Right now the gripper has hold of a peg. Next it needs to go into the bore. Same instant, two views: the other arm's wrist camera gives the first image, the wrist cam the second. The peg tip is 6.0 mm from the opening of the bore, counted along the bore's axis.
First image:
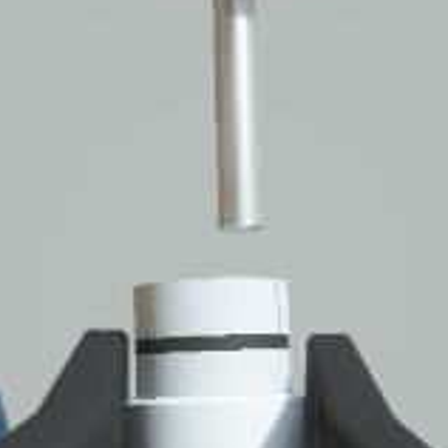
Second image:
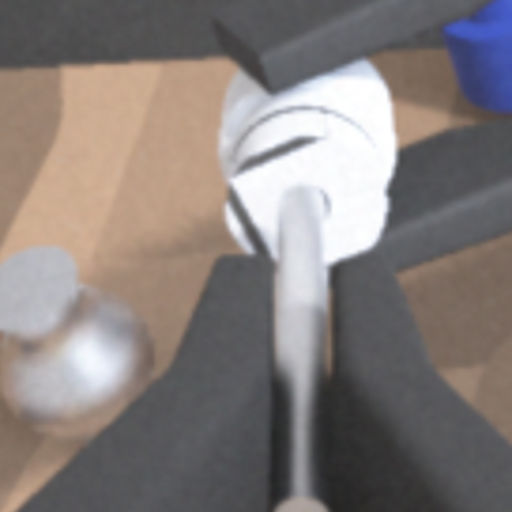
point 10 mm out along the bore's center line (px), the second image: [305, 252]
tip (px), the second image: [301, 202]
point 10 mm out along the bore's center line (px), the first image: [206, 197]
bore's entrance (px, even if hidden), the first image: [209, 285]
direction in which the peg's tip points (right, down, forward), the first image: [0.03, 1.00, -0.06]
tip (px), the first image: [240, 230]
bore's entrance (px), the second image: [305, 207]
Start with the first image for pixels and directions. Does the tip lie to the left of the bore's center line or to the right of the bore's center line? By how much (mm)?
right, 3.7 mm
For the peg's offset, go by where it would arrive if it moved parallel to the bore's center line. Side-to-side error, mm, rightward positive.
3.7 mm
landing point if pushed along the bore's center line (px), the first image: [242, 283]
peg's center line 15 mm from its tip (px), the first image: [237, 100]
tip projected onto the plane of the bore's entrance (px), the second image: [301, 176]
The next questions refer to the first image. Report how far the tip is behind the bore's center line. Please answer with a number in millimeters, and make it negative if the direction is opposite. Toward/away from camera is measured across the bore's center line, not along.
-0.6
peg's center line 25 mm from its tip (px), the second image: [301, 328]
